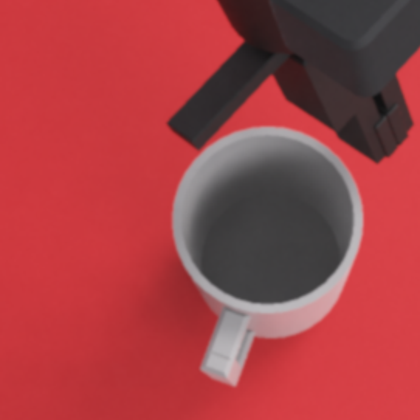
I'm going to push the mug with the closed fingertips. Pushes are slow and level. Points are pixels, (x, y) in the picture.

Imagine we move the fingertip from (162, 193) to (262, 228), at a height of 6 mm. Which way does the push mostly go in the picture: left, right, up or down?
right

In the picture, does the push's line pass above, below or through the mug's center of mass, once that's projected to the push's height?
Above it

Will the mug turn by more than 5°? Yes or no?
Yes
